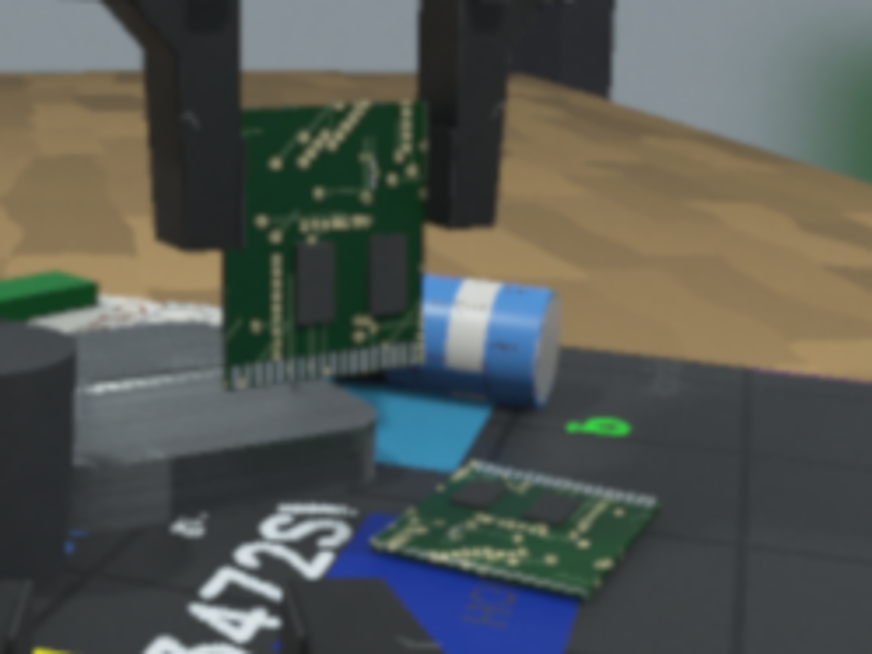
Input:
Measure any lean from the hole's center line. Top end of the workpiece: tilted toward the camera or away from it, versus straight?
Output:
Away
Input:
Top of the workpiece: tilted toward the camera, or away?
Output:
Away
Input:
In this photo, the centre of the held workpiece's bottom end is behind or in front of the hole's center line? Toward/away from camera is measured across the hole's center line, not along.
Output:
In front
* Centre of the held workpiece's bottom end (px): (326, 376)
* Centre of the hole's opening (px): (180, 370)
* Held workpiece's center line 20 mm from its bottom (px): (326, 257)
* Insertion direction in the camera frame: [0.00, 0.95, 0.30]
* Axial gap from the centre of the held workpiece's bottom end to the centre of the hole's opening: 0.0091 m
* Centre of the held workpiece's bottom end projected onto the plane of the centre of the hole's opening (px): (324, 428)
